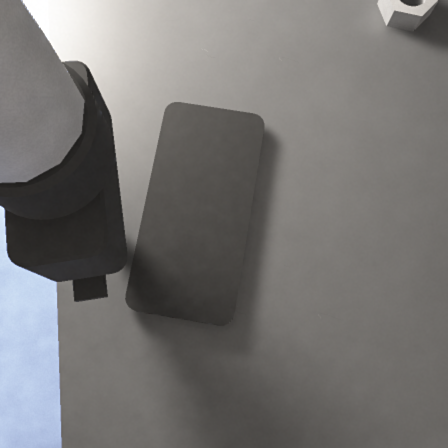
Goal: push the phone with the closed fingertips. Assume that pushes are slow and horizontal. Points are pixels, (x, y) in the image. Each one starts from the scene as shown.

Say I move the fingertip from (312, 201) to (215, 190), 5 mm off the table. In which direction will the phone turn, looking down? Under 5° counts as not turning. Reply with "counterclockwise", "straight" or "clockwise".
counterclockwise

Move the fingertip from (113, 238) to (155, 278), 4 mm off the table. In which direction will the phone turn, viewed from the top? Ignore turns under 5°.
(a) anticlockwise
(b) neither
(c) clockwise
a

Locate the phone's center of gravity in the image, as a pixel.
(198, 209)

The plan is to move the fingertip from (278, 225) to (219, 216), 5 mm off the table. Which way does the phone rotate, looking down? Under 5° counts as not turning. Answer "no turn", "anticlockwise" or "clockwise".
no turn

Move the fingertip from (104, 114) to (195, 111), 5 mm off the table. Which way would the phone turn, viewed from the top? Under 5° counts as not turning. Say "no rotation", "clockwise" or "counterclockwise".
clockwise

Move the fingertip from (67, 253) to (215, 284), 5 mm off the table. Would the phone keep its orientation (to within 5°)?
No

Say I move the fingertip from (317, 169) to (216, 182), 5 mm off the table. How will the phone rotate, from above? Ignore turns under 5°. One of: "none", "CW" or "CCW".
CCW

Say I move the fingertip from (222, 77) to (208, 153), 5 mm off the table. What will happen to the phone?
It slides along with almost no turn.

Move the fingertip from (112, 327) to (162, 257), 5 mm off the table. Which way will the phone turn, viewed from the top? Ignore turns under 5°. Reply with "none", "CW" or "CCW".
none

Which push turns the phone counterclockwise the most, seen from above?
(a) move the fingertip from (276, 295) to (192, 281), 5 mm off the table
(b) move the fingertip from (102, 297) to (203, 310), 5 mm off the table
(b)

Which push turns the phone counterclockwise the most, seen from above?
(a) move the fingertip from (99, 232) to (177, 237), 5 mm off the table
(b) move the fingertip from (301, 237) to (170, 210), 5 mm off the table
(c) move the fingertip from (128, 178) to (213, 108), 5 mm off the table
(a)
